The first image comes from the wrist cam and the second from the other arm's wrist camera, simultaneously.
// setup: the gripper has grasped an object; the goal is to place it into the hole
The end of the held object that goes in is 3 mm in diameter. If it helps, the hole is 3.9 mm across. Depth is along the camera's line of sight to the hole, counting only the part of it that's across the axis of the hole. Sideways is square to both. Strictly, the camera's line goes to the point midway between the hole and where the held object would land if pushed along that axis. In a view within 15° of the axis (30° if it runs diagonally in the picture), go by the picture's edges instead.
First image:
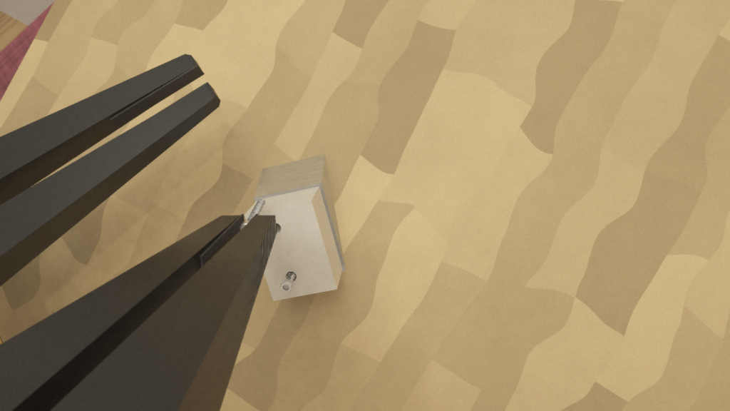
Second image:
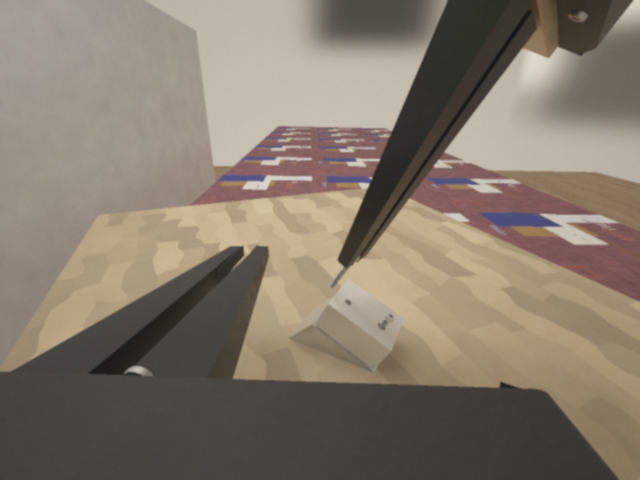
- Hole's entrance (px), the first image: (275, 228)
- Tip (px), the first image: (261, 201)
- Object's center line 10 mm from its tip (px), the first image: (255, 212)
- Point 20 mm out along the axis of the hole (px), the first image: (261, 249)
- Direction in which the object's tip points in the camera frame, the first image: [0.01, -0.38, 0.92]
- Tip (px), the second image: (331, 286)
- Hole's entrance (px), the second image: (348, 302)
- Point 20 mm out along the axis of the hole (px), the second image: (366, 276)
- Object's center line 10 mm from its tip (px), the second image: (340, 273)
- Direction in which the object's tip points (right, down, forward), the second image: [-0.47, 0.71, 0.53]
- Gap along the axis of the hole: 2.6 mm
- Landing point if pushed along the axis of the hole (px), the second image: (329, 289)
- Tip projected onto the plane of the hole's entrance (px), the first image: (263, 199)
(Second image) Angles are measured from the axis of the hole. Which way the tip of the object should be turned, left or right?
It should be turned to the right.
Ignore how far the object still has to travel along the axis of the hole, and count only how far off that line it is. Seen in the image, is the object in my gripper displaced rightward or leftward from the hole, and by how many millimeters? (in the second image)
Leftward, 12.0 mm
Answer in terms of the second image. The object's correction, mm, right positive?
12.0 mm
